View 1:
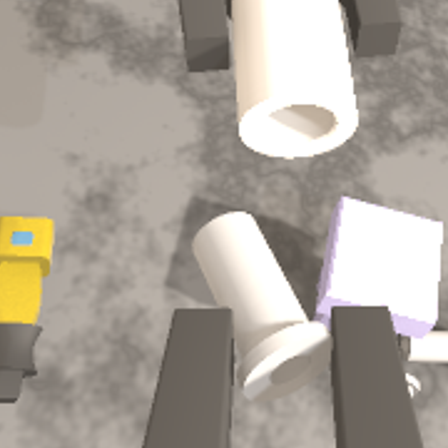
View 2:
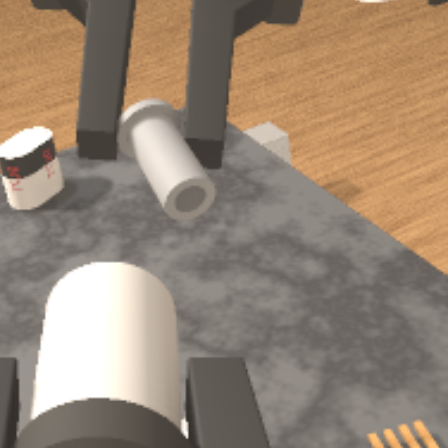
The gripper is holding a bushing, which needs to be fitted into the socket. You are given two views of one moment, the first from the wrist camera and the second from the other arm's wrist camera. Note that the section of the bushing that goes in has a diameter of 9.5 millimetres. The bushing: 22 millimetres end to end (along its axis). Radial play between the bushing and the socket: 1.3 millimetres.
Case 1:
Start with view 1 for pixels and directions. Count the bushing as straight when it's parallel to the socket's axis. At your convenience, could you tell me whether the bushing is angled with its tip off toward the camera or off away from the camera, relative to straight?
Away

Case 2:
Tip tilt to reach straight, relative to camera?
8.7° toward the camera.
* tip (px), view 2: (190,199)

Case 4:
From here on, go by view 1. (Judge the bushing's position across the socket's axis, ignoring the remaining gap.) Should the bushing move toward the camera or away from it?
away

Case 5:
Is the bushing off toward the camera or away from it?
toward
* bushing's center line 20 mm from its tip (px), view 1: (284,356)
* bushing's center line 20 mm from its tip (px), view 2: (149,132)
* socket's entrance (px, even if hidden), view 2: (110,315)
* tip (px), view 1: (223,235)
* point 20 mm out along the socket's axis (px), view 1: (311,238)
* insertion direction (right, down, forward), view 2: [-0.04, 0.39, -0.92]
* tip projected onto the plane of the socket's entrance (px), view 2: (198,279)
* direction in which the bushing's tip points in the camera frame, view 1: [-0.44, -0.60, 0.67]
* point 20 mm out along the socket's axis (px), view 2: (114,238)

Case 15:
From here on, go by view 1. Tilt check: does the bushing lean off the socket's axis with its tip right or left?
left

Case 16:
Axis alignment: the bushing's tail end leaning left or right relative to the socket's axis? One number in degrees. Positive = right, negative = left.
20.7
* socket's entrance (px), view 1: (298,126)

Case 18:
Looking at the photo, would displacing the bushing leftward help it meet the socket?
No

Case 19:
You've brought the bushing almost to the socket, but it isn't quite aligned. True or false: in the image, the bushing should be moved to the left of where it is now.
False
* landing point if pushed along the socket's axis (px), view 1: (218,106)
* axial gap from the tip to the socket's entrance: 21.9 mm
